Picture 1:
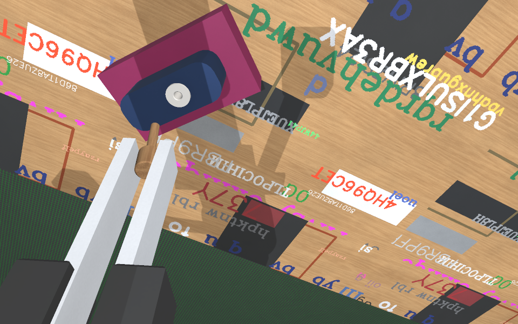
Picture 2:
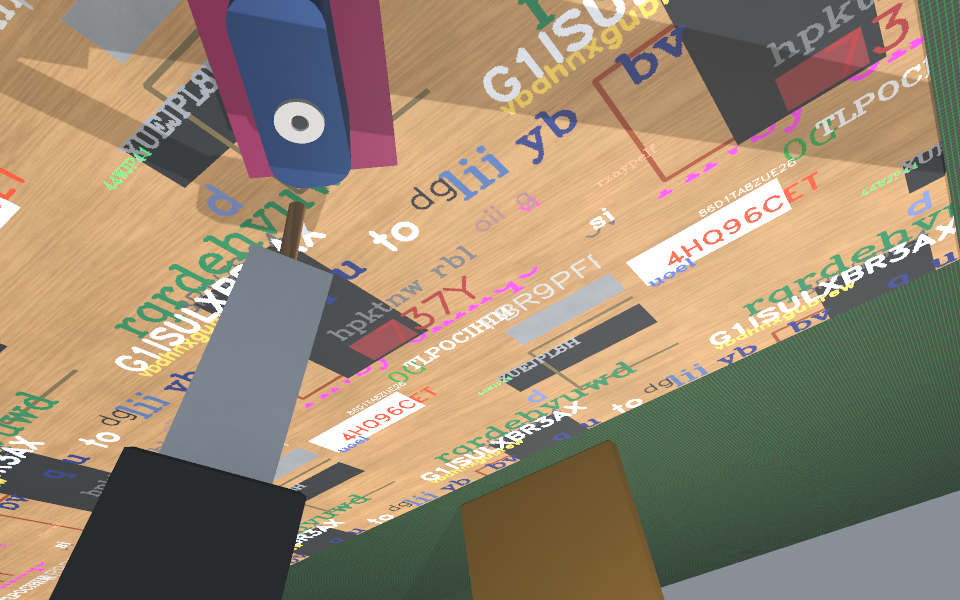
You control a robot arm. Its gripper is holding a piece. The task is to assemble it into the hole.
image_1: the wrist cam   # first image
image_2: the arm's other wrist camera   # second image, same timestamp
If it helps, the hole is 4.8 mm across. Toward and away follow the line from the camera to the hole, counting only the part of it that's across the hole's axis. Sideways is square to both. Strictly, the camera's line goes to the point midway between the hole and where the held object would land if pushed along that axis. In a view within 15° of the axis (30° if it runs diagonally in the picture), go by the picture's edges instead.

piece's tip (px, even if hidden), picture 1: [155, 125]
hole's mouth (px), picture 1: [177, 95]
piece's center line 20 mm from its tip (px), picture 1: [150, 149]
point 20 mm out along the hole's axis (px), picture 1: [169, 110]
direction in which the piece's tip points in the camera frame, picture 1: [-0.14, -0.60, 0.79]
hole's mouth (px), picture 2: [299, 123]
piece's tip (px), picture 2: [297, 205]
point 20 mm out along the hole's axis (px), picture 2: [297, 166]
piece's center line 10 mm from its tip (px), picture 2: [291, 236]
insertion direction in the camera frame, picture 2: [-0.15, -0.77, 0.62]
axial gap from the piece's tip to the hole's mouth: 0.0383 m
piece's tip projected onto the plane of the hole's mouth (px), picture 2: [301, 116]
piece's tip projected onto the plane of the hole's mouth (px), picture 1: [173, 95]
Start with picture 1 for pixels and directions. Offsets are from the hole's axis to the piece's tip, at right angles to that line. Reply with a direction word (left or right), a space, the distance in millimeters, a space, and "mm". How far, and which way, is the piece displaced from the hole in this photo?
left 2.1 mm
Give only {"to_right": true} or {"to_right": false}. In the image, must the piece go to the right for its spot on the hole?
{"to_right": true}
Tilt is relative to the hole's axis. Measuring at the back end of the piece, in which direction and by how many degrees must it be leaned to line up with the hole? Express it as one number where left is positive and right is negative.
+10°
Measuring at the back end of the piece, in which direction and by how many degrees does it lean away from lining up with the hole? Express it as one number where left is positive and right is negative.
-10°
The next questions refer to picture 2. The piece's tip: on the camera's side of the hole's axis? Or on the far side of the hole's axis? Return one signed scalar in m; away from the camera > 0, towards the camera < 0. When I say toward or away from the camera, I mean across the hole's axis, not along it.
-0.0024
